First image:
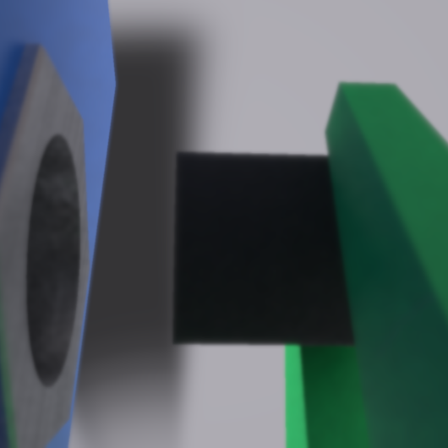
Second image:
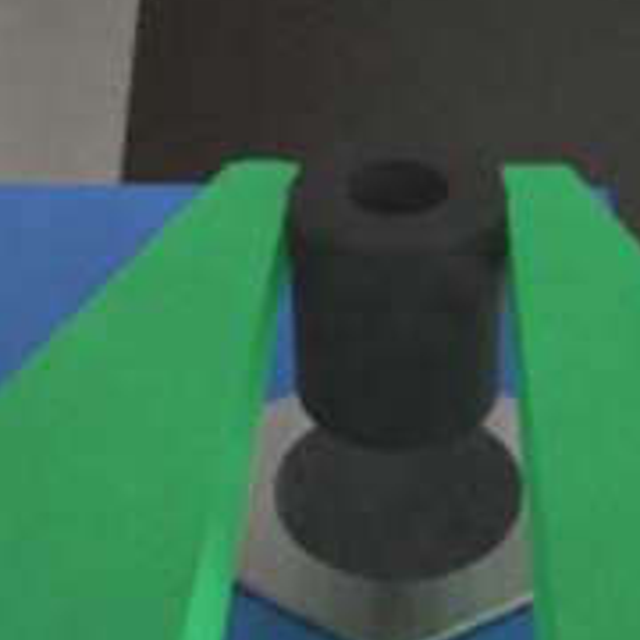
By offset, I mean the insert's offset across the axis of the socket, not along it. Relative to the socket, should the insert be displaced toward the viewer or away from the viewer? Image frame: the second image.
Toward the viewer
